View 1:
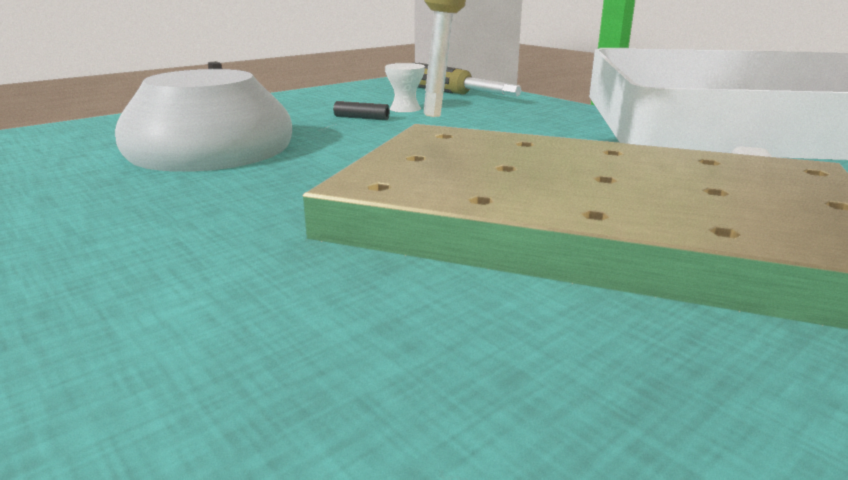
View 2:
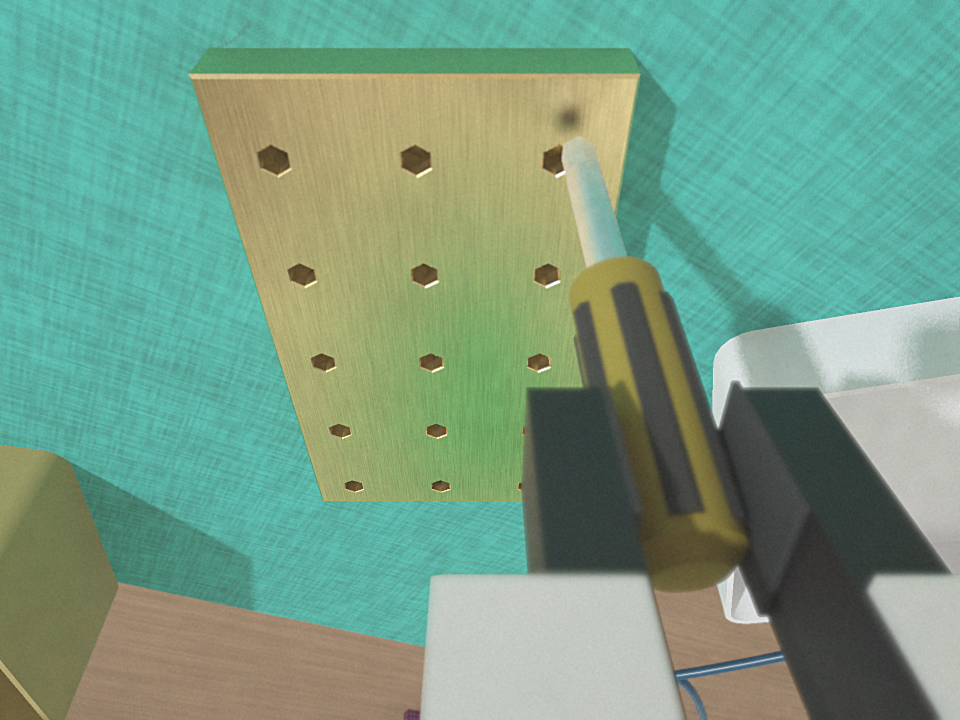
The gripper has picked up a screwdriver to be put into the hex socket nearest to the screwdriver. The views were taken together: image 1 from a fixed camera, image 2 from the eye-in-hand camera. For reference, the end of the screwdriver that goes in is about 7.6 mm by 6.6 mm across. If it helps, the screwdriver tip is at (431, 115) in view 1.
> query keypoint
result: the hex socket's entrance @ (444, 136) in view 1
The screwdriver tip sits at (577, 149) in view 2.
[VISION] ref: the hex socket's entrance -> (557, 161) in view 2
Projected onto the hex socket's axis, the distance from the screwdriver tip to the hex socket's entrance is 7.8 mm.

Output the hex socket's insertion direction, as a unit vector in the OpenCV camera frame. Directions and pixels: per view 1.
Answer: [0.00, 0.91, 0.42]
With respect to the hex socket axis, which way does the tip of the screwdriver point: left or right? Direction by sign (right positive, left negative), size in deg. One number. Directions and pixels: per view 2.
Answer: -2
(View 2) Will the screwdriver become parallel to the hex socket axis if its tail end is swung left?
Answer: Yes
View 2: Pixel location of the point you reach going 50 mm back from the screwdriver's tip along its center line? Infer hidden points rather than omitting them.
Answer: (620, 312)
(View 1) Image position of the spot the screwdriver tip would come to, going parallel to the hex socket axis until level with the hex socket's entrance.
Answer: (431, 132)
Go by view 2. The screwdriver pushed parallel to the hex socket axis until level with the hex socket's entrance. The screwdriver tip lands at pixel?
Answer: (573, 133)
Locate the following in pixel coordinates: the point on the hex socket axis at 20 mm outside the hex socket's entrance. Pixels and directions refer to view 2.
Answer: (565, 206)
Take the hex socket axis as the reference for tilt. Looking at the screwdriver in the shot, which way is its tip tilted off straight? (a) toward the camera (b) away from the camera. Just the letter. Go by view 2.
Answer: a
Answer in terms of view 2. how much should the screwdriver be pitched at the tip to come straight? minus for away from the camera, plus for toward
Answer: -6°
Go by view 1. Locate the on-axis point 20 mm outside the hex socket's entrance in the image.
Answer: (445, 88)
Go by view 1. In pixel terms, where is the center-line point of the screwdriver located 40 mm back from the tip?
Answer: (443, 16)
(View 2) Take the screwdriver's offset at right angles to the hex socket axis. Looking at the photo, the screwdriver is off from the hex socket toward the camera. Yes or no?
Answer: Yes
